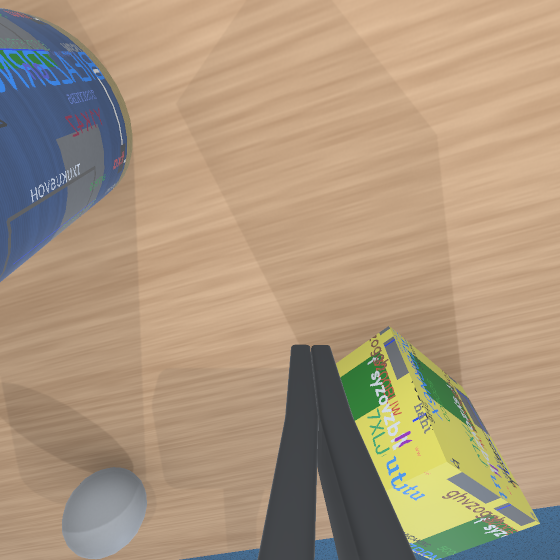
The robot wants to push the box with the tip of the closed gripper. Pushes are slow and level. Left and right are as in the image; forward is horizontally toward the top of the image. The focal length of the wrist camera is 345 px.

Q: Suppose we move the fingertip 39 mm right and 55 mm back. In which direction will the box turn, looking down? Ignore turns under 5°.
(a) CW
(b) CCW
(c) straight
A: c

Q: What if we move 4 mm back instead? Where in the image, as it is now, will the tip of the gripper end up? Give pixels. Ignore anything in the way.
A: [308, 379]

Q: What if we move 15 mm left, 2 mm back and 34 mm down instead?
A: [259, 297]
